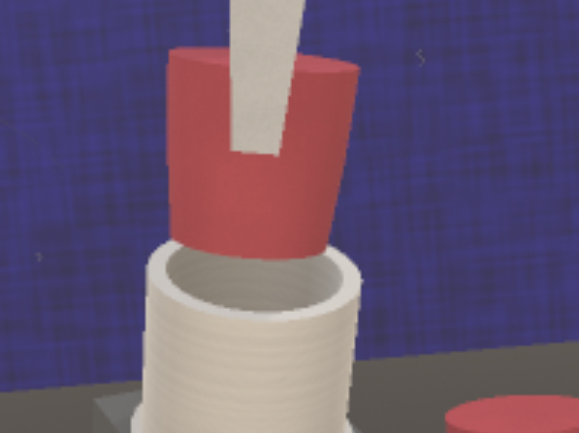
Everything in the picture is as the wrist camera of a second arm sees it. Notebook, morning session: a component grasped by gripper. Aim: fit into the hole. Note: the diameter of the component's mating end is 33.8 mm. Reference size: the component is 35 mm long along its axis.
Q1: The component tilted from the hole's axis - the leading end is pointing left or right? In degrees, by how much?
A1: 0.5° left

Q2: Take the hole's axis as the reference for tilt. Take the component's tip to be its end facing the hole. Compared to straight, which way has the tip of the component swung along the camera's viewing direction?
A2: Toward the camera

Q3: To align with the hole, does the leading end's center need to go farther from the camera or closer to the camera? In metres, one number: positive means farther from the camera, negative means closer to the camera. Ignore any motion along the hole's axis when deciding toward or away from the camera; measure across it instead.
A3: 0.000
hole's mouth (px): (254, 271)
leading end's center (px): (248, 241)
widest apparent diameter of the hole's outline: 177 px
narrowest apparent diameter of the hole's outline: 76 px
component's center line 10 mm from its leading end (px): (253, 190)
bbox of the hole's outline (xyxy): [165, 234, 342, 312]
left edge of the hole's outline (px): (166, 264)
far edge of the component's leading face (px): (249, 225)
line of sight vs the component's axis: 77.8°
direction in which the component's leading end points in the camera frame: [-0.08, 0.96, 0.26]
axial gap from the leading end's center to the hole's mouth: 0.006 m
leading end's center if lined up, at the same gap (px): (257, 241)
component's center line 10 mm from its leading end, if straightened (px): (252, 193)
